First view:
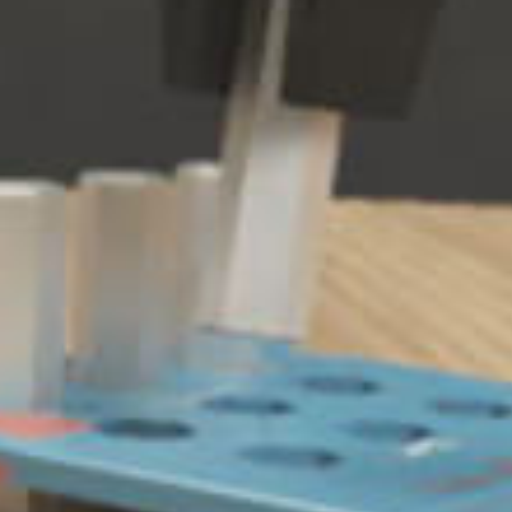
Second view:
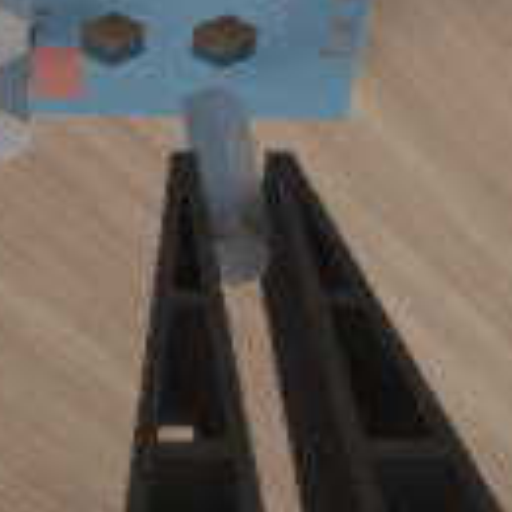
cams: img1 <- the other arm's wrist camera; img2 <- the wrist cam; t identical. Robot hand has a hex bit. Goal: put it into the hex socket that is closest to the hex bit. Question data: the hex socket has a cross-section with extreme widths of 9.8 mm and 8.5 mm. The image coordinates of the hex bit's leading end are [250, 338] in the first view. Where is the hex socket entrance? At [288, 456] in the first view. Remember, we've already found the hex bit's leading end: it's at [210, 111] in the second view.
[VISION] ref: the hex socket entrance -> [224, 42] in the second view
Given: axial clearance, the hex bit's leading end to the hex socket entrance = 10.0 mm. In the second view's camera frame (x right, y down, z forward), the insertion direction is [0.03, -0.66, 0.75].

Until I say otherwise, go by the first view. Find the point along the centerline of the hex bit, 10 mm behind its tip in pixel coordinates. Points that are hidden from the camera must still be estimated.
[269, 217]
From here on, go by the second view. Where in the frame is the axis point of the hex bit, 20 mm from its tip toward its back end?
[226, 203]
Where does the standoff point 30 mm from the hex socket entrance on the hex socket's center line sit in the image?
[243, 204]
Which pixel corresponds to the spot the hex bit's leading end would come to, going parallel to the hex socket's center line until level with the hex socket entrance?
[204, 61]
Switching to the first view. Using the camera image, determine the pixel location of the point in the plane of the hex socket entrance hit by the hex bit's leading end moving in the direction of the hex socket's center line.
[243, 458]
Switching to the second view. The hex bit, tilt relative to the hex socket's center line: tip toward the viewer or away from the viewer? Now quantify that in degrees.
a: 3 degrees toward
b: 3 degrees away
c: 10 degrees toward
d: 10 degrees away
d
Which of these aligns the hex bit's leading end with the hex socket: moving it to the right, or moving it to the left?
right
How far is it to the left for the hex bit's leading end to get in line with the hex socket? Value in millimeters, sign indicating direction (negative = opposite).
-3
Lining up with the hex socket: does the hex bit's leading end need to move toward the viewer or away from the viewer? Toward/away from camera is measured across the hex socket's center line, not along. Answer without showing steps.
toward
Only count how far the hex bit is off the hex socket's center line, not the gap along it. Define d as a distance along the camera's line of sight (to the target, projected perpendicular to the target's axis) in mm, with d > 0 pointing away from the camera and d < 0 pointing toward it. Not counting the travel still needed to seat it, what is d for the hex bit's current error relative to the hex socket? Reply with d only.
3
